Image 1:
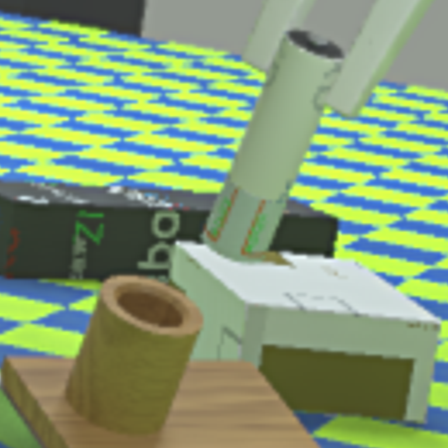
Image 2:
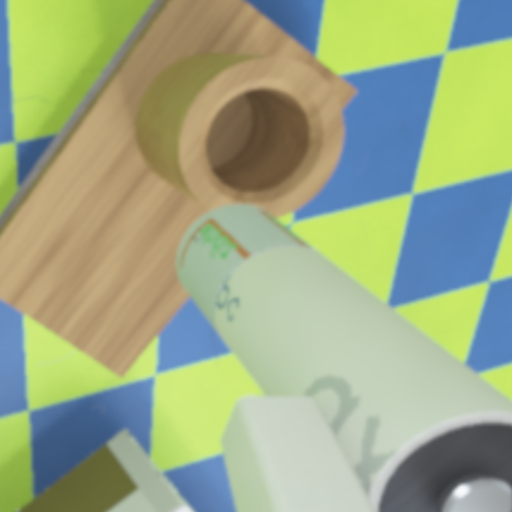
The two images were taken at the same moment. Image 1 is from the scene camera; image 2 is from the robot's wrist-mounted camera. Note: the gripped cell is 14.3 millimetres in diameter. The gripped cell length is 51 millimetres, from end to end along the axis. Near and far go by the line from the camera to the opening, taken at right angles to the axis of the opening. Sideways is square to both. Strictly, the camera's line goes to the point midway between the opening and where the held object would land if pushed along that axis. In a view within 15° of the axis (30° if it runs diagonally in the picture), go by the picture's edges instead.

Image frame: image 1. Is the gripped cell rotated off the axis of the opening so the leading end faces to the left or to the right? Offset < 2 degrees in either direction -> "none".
none
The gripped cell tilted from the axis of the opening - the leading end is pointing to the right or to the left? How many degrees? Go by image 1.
1 degree left
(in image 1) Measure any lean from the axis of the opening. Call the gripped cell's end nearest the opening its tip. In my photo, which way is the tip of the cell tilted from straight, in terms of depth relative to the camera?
Toward the camera
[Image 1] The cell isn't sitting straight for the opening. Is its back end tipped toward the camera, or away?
Away
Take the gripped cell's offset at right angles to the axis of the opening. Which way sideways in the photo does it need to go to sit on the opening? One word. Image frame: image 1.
left
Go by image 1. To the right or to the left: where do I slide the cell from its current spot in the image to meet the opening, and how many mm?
To the left, 11.9 mm
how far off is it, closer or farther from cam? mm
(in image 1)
farther, 9.3 mm
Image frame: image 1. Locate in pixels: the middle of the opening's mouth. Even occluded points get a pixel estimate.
(152, 305)
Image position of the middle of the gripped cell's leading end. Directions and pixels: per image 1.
(231, 249)
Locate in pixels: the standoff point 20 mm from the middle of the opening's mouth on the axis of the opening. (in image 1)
(181, 227)
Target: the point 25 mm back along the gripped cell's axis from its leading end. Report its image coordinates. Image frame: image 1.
(273, 148)
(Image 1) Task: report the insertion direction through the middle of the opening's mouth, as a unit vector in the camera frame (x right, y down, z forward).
[-0.31, 0.81, 0.49]
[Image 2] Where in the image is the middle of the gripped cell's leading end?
(230, 255)
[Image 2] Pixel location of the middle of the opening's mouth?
(261, 142)
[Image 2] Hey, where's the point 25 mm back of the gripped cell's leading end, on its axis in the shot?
(315, 342)
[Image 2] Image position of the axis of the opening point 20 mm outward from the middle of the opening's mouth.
(326, 164)
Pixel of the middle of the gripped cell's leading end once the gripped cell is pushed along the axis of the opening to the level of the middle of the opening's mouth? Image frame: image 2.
(194, 228)
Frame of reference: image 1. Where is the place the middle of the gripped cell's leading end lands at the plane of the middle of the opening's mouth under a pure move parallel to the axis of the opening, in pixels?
(210, 306)
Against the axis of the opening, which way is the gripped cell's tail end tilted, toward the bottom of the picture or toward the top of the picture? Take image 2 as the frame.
Down
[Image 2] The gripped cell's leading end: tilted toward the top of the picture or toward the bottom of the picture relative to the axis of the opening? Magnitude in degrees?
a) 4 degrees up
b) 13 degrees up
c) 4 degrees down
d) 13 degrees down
a
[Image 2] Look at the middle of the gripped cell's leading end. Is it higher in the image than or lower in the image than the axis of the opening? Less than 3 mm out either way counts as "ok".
Lower
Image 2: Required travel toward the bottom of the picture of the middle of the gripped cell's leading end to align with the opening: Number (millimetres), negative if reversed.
-15.0
